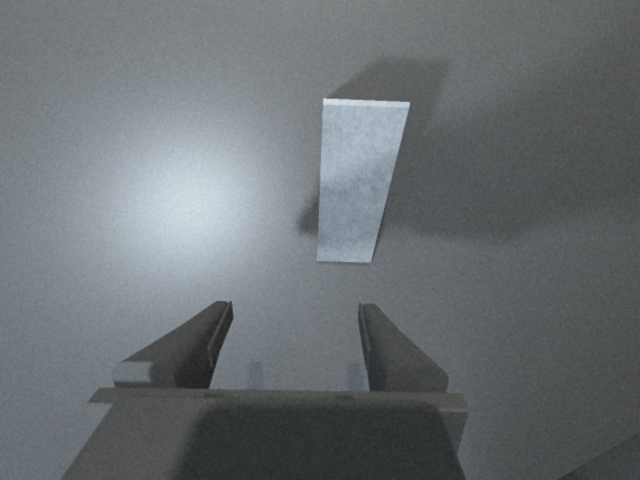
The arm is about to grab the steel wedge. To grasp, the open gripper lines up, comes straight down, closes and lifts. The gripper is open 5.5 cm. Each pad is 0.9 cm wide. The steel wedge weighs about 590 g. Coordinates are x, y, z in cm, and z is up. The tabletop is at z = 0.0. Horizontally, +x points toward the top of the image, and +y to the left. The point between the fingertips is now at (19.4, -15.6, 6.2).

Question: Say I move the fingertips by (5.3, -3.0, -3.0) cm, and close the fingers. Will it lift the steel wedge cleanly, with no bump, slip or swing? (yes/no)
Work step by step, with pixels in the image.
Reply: Open fingertips: (302, 175) and (421, 177)
Their height above the table: 3.2 cm
Way in: clear.
The fingers overlap it by 0.2 cm from their tips.
Width at the pads: 3.2 cm
Once gripped, the pads press on it head-on.
Weight: about 590 g
Center of mass: (353, 169), 0.3 cm horizontally from the middle of where it's gripped
The pads can hold that.
Answer: yes

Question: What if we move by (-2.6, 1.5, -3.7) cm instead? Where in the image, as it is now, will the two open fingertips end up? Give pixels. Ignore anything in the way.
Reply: (227, 309) and (323, 311)

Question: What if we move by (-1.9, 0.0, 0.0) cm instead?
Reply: (237, 343) and (356, 345)
